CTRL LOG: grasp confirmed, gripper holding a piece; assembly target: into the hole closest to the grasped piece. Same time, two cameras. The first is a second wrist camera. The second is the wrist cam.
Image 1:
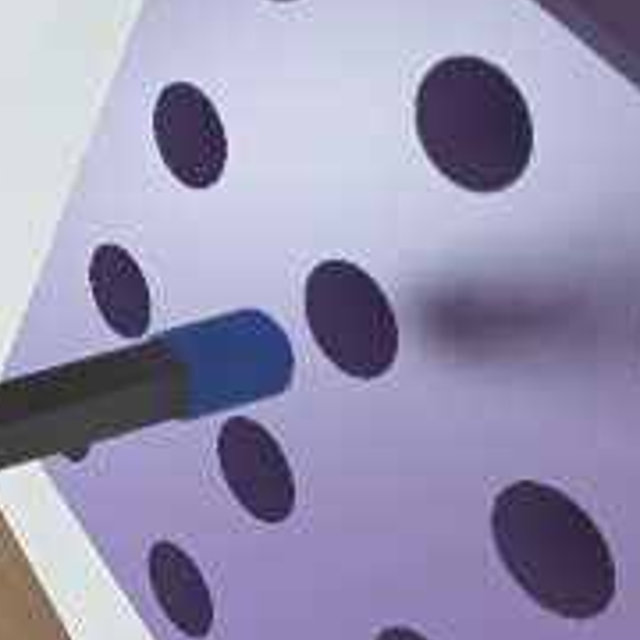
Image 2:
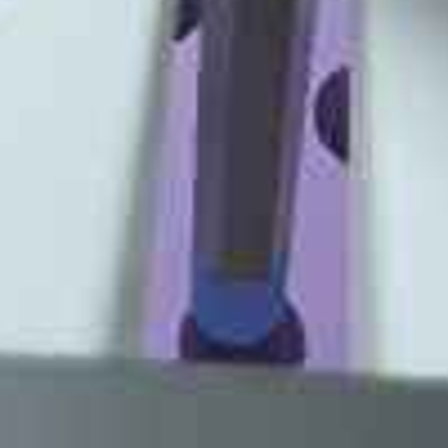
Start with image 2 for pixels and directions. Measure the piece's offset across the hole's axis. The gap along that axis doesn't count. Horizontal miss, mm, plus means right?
-0.8 mm
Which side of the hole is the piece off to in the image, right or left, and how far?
Left, 0.8 mm
